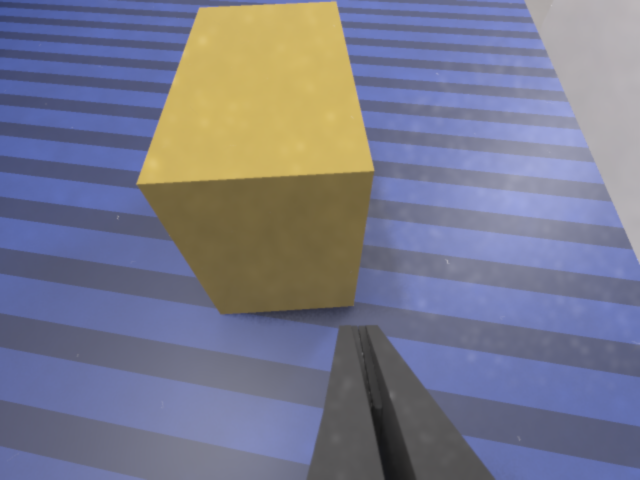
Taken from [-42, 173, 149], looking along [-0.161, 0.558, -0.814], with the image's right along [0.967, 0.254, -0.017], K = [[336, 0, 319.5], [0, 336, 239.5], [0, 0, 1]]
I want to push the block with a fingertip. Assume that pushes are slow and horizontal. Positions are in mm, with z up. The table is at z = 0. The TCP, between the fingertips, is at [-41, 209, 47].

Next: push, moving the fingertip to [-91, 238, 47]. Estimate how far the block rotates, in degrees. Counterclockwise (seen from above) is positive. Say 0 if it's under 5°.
-10

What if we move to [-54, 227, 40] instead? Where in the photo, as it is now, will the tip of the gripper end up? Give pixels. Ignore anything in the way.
[329, 290]

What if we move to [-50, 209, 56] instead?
[329, 322]
